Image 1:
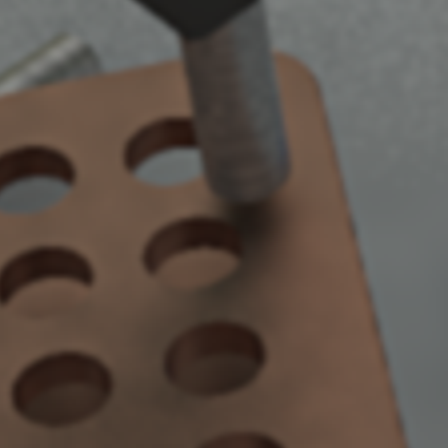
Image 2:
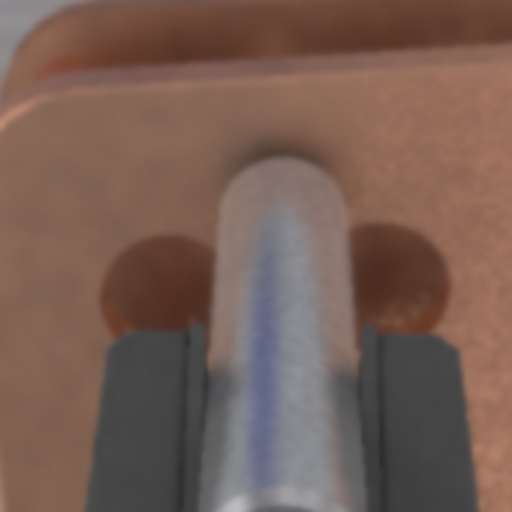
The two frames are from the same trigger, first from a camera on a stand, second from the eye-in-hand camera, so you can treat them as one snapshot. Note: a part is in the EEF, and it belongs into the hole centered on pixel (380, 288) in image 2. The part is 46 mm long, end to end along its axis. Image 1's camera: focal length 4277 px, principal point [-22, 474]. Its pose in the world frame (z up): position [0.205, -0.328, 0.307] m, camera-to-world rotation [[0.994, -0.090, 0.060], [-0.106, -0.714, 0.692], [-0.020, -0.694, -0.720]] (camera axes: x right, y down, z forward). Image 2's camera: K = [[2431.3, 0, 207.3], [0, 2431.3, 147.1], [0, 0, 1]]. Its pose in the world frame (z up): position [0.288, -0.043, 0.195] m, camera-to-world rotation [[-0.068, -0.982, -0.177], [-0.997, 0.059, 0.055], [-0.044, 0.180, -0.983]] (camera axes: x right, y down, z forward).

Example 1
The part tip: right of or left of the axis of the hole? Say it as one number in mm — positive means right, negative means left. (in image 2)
-6.1

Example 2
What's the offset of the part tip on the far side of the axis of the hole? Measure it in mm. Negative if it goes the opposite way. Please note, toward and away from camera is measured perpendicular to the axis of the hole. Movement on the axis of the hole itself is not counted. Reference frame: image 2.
-6.3
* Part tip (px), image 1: [248, 175]
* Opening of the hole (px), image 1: [192, 252]
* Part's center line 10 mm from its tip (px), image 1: [234, 95]
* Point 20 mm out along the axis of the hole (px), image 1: [162, 89]
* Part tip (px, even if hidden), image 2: [283, 214]
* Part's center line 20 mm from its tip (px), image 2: [282, 340]
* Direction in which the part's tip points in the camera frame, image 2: [0.03, -0.33, 0.94]
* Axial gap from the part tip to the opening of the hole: 2.3 mm
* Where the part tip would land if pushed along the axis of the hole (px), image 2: [283, 202]
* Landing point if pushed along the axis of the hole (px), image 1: [251, 194]
